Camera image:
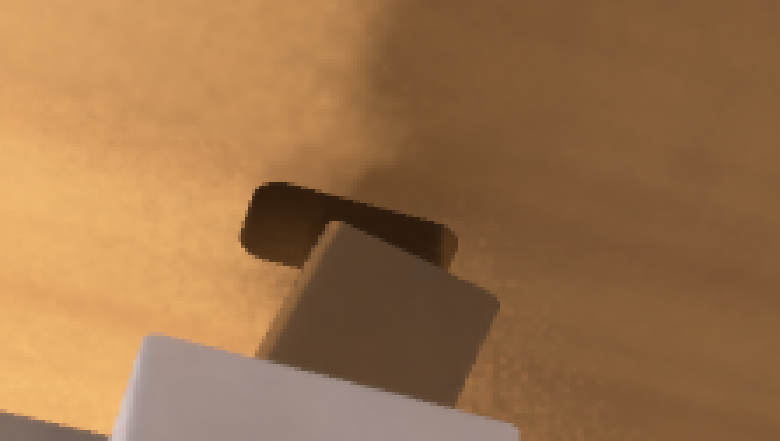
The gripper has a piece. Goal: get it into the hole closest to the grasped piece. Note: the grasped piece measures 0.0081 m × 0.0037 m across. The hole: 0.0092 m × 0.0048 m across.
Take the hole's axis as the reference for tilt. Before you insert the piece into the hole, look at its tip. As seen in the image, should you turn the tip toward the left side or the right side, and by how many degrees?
The left side, 15 degrees

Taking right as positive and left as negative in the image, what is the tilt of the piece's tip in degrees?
15°

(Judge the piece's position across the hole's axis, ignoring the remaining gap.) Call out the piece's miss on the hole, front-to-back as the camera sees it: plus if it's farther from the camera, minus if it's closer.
-1.0 mm

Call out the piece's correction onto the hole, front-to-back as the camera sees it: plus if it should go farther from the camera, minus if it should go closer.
+1.0 mm

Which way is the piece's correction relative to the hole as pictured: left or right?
Left
